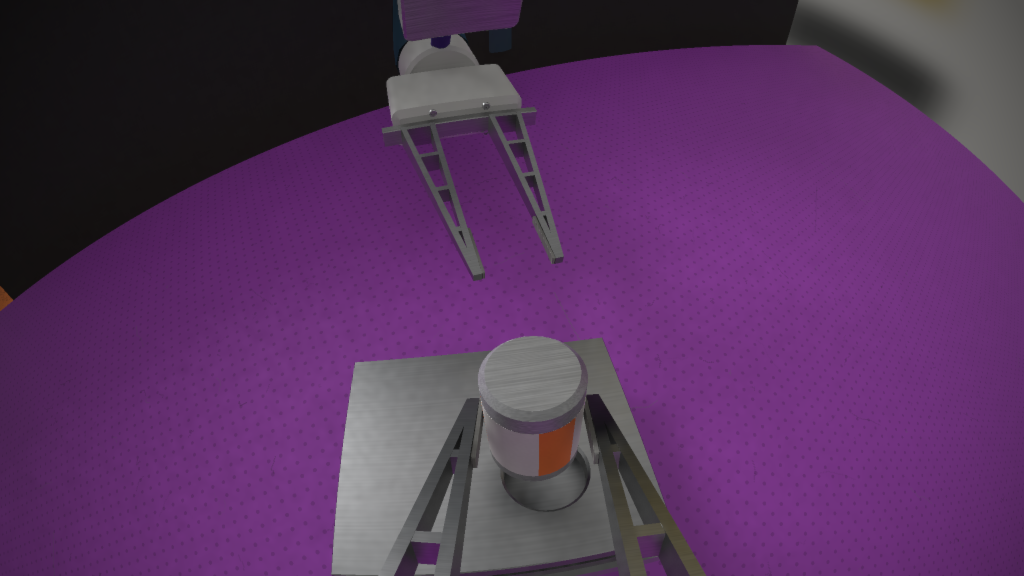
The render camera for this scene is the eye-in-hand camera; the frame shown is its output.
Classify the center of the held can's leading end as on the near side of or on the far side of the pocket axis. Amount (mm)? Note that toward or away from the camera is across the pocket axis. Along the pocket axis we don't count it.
2.3 mm to the far side
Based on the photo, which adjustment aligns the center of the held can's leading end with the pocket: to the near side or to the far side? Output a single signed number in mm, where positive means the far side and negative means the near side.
-2.3
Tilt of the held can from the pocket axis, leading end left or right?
Right
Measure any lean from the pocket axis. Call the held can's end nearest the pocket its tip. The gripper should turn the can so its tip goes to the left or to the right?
So the tip goes to the left.
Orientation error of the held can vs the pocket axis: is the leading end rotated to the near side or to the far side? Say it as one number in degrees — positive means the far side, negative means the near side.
1
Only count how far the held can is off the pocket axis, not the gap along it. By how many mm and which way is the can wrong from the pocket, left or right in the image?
5.1 mm left
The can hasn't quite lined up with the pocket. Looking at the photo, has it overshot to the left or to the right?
It has overshot to the left.
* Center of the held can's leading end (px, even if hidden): [533, 444]
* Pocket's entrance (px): [545, 470]
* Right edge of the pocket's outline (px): [587, 472]
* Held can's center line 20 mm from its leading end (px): [533, 413]
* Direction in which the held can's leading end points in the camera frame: [0.05, 0.77, 0.63]
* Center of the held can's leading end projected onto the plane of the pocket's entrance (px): [532, 464]
